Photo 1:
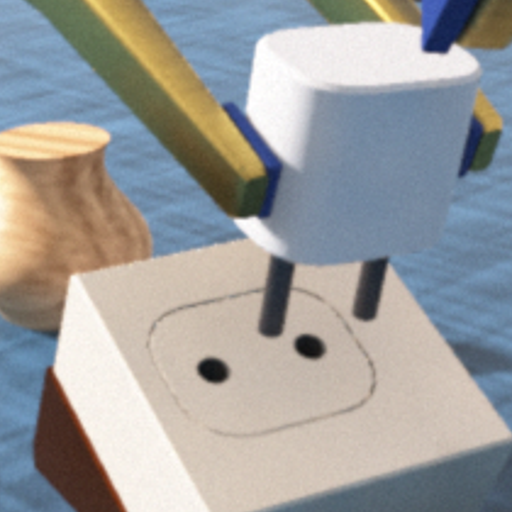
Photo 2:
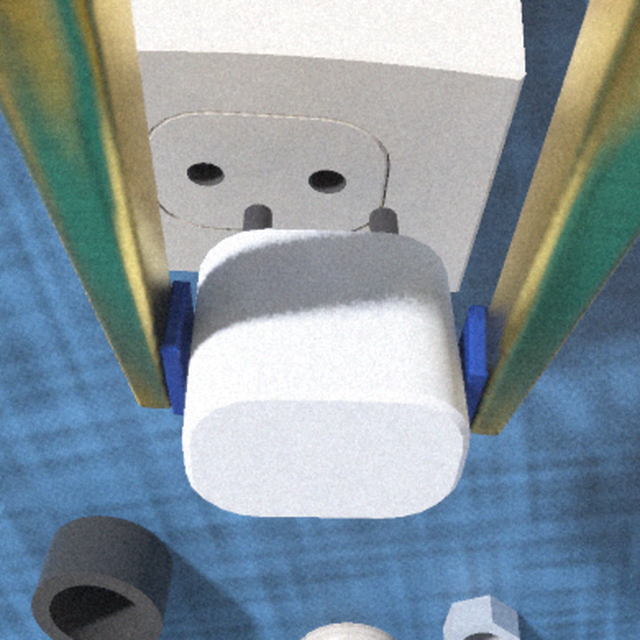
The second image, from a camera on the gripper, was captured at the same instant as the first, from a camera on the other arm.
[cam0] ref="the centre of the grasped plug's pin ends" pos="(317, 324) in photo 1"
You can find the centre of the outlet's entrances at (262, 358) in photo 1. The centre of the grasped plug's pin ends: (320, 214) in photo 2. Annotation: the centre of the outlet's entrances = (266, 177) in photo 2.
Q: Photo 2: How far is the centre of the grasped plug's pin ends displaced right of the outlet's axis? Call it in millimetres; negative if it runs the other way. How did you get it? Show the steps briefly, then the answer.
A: Leading end at (320, 214), outlet at (266, 177)
Gap along the axis ≈ 6.3 mm
Pushed straight in, it lands at (323, 183)
Its miss has a component of 57.8 px right
Scale that way ≈ 6.44 px/mm
Offset = 57.8 / 6.44 = 9.0 mm
Answer: 9.0
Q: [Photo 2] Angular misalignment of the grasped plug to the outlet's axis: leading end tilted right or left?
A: left
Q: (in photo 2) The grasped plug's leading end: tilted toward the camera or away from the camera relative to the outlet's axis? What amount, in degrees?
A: away, 16°
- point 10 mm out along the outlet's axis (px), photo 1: (275, 318)
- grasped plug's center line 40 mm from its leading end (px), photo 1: (360, 107)
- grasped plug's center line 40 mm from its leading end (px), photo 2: (324, 406)
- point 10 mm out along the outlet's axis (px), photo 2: (259, 227)
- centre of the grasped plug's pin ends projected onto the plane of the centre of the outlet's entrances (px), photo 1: (308, 349)
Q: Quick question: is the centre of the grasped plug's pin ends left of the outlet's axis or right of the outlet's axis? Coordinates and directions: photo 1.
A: right
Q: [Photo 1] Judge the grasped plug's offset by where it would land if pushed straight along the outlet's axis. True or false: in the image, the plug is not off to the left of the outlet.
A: True
